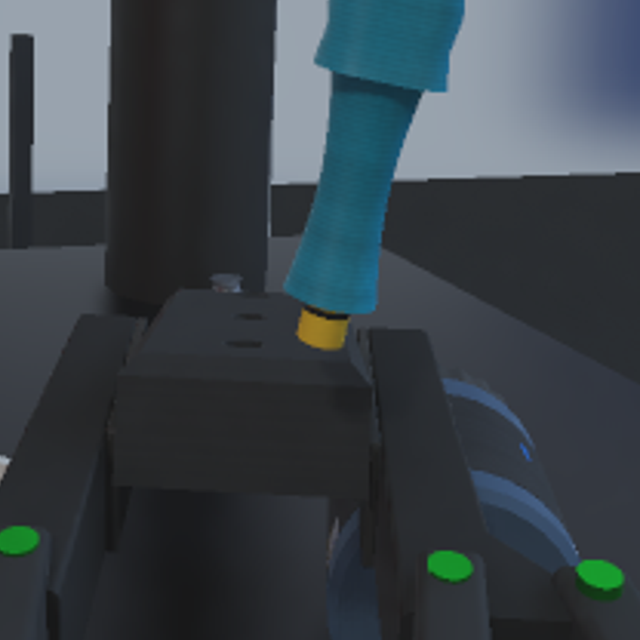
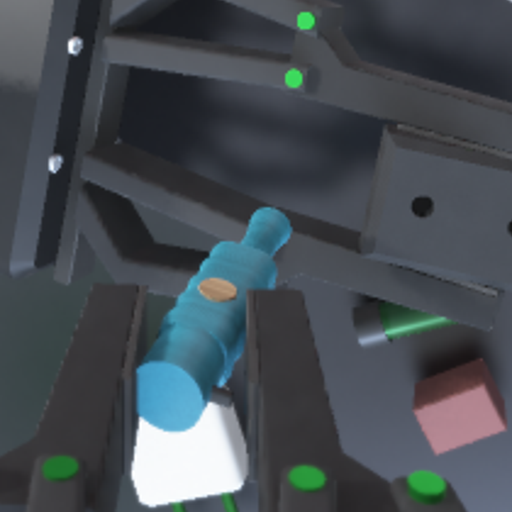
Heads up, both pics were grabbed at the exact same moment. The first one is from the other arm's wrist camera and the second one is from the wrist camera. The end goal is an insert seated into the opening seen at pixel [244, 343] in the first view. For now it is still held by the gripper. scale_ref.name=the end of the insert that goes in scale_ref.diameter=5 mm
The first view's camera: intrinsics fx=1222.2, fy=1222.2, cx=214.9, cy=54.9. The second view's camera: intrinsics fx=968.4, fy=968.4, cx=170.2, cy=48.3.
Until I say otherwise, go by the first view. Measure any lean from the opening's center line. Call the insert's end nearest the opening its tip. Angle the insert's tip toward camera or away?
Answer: toward

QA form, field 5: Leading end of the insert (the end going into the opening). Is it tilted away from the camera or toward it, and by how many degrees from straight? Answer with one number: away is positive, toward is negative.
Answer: 9°

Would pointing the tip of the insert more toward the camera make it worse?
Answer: No

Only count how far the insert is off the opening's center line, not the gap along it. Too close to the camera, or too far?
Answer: Too close.

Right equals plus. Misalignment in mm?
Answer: 9 mm

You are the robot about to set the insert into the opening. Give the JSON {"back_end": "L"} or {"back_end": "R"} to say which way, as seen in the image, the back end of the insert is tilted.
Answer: {"back_end": "R"}
